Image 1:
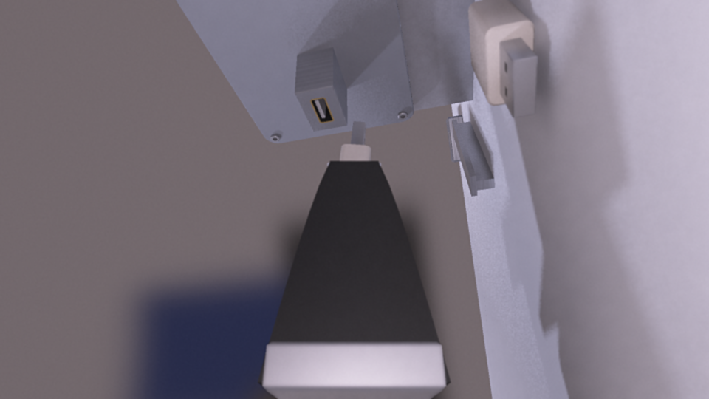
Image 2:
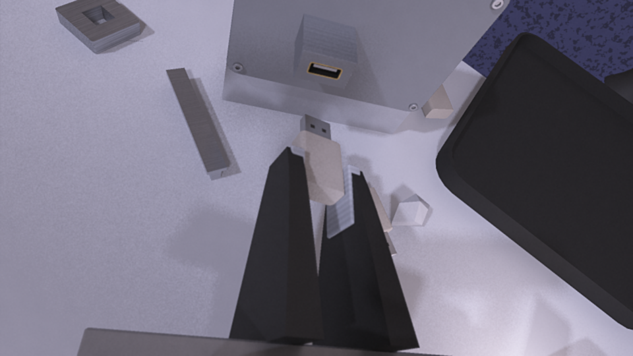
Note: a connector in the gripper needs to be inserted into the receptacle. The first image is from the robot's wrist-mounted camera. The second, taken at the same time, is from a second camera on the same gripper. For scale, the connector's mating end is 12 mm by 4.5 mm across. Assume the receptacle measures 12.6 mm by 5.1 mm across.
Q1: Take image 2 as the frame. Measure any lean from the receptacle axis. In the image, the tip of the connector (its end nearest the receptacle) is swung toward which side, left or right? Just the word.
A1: left

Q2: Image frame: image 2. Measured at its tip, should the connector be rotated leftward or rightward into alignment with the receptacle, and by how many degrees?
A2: Rightward, 2°

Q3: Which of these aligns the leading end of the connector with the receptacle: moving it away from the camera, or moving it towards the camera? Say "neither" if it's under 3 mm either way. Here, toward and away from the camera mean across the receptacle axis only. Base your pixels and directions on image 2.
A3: Towards

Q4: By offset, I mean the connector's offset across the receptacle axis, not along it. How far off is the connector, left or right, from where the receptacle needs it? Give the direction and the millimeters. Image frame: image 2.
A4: 3.8 mm left

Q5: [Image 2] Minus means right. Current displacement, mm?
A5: 3.8 mm

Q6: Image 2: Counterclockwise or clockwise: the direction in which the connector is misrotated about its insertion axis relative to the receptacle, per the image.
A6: clockwise

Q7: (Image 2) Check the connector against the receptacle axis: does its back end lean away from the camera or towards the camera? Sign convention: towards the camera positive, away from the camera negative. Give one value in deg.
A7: +7
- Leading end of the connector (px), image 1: (359, 132)
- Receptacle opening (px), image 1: (322, 110)
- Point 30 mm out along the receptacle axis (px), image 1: (320, 174)
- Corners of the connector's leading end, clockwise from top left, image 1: (353, 120), (366, 121), (365, 142), (353, 142)
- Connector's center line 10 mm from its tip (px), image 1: (356, 154)
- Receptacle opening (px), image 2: (324, 70)
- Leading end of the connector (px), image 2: (315, 121)
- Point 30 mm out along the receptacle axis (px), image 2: (325, 131)
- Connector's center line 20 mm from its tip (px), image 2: (316, 159)
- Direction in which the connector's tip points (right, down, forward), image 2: [-0.03, -0.80, 0.60]
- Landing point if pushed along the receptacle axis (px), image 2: (315, 95)
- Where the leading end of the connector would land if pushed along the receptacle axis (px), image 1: (358, 102)
